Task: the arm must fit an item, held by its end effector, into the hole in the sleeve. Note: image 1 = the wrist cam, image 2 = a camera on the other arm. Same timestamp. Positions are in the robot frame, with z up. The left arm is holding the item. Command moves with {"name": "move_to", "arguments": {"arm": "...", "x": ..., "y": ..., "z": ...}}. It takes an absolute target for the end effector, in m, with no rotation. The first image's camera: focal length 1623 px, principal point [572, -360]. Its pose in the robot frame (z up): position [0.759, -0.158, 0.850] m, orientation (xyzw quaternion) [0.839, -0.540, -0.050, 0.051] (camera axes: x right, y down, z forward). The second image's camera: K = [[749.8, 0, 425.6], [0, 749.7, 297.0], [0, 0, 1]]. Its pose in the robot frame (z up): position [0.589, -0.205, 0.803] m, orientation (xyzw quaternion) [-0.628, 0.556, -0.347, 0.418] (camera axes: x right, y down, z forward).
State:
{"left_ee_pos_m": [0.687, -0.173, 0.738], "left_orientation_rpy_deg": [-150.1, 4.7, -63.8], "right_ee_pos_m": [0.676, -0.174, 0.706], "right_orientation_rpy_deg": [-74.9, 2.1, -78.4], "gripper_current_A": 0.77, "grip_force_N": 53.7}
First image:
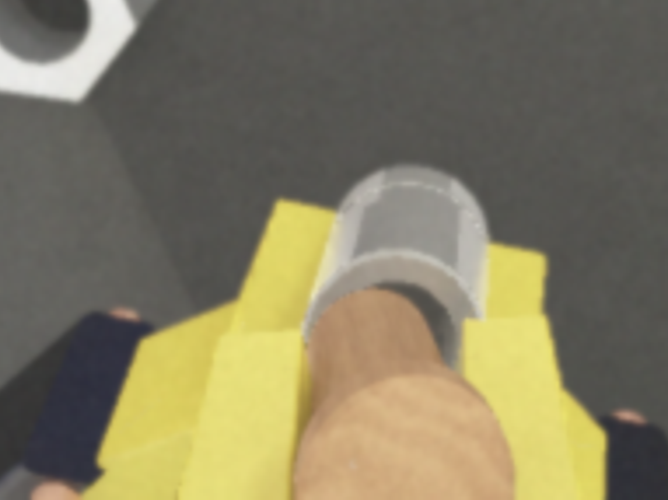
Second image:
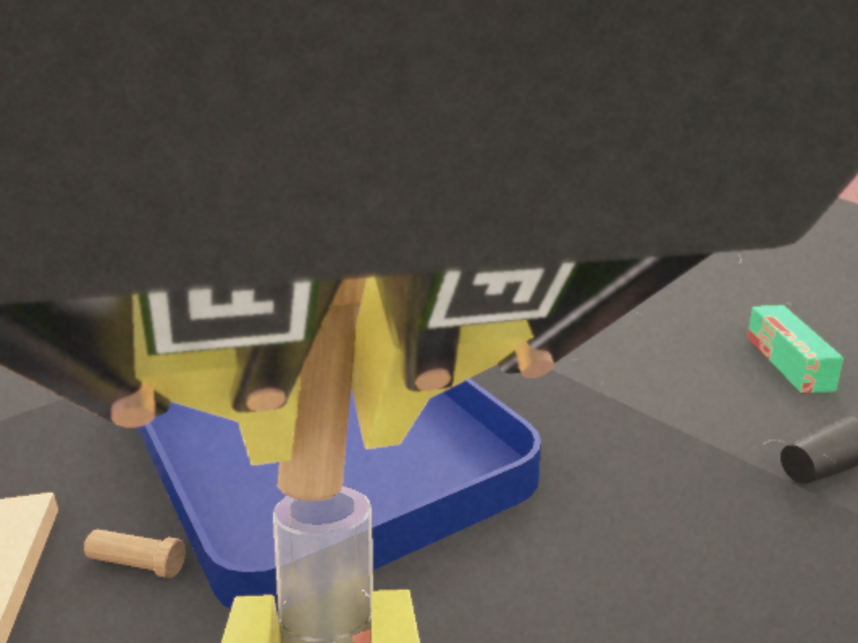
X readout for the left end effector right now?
0.687 m

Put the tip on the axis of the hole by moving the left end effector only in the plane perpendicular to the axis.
{"name": "move_to", "arguments": {"arm": "left", "x": 0.687, "y": -0.175, "z": 0.738}}
